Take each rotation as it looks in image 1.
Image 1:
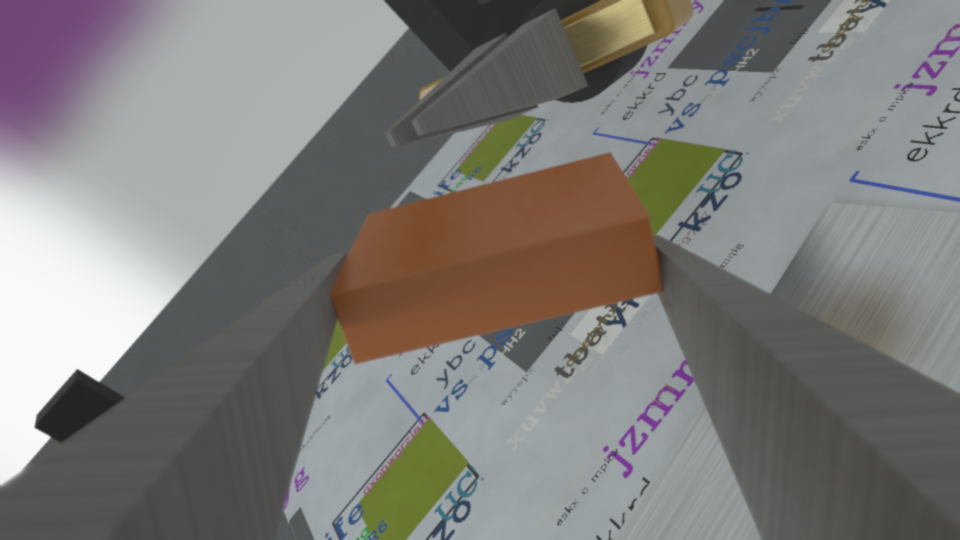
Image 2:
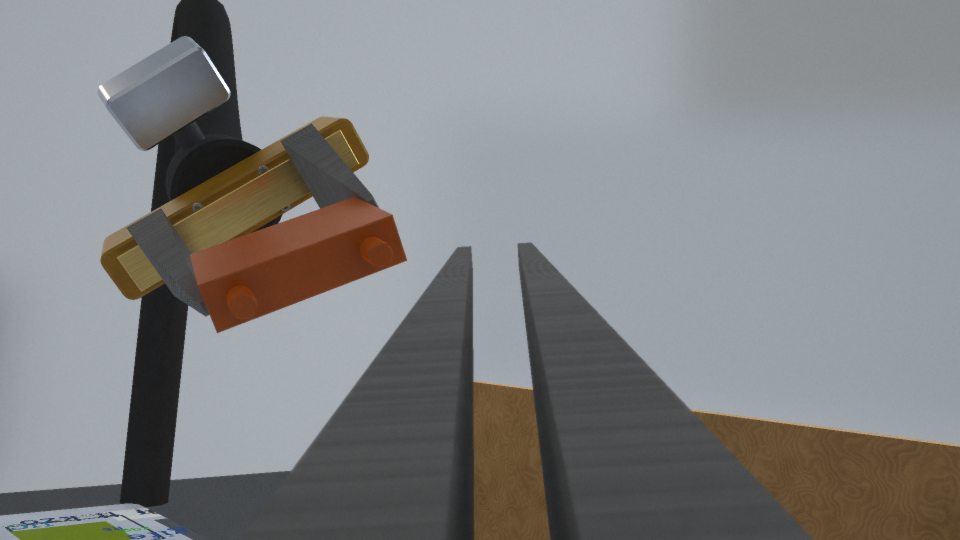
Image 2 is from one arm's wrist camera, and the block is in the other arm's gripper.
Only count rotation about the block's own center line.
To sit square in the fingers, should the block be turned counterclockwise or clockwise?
clockwise
